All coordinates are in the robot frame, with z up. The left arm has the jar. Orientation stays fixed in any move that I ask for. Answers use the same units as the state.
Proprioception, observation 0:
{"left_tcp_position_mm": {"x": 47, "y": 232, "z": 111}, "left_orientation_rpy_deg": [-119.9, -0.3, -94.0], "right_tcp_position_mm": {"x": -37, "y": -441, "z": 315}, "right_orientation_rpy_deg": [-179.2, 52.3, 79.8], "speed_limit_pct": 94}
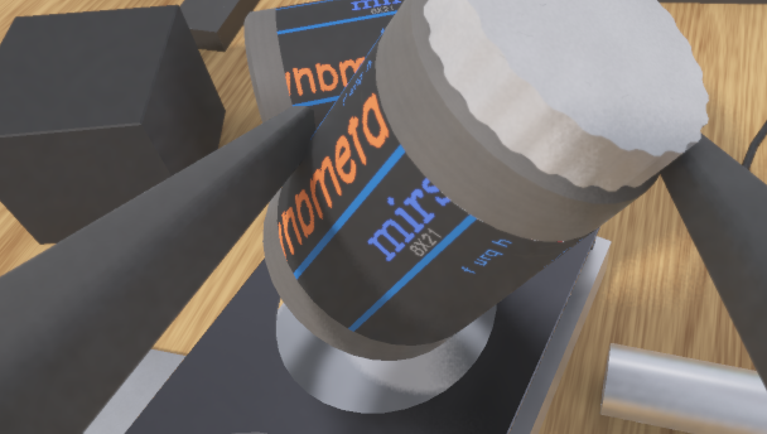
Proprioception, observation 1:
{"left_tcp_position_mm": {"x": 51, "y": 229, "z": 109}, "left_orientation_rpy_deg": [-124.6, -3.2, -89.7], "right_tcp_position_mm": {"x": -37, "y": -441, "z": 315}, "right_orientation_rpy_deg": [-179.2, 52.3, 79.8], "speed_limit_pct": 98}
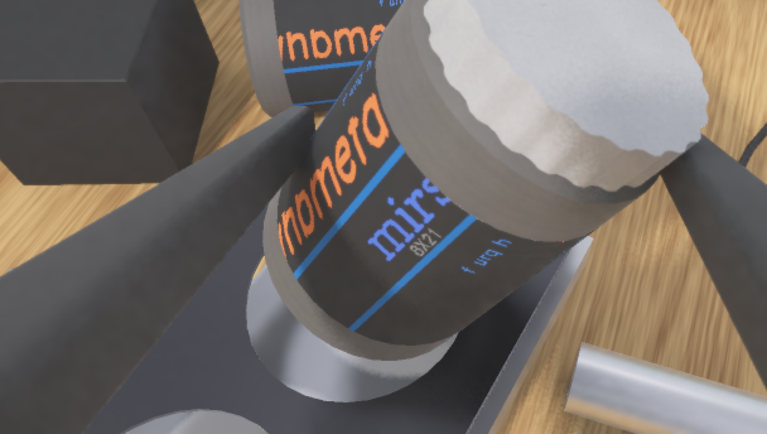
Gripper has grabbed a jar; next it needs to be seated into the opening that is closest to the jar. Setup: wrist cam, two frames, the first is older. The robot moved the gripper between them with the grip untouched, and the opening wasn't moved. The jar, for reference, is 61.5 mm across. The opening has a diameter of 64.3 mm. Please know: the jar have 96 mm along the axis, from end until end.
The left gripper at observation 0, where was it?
{"x": 47, "y": 232, "z": 111}
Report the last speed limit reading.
98%
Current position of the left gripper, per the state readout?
{"x": 51, "y": 229, "z": 109}
